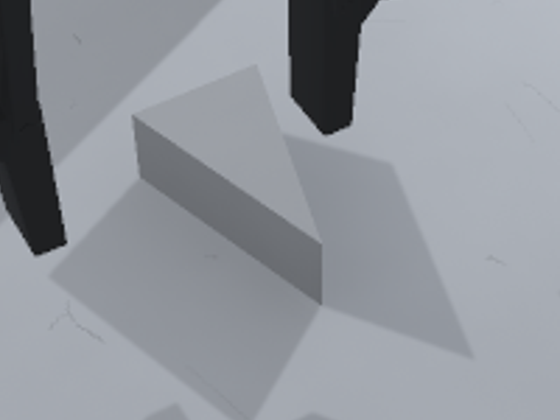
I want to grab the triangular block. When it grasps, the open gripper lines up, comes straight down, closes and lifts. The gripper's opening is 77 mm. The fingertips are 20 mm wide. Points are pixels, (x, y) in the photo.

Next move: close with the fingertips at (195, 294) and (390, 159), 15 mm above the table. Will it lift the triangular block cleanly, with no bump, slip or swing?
Yes.
